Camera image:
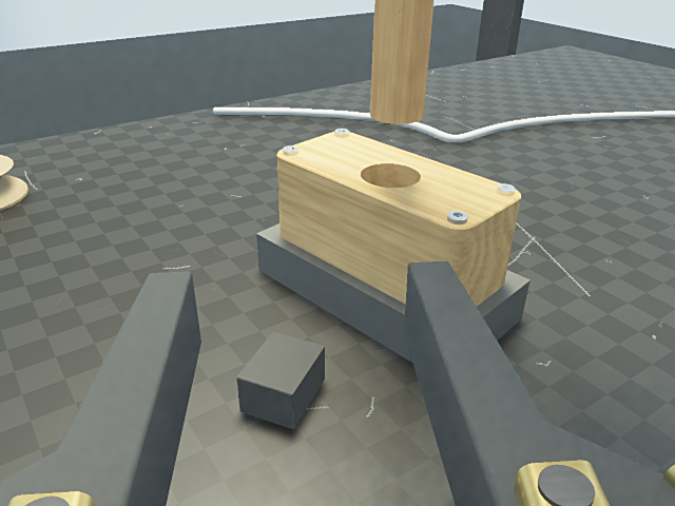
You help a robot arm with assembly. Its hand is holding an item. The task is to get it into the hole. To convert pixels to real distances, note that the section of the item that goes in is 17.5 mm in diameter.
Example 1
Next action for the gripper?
It's lined up and straight, so slide it straight in.
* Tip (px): x=396, y=115
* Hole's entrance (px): x=390, y=175
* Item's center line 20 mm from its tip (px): x=400, y=52
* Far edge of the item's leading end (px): x=397, y=107
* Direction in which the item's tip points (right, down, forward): [-0.01, 0.85, 0.52]
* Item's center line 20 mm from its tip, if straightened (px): x=400, y=52
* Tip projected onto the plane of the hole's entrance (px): x=392, y=175
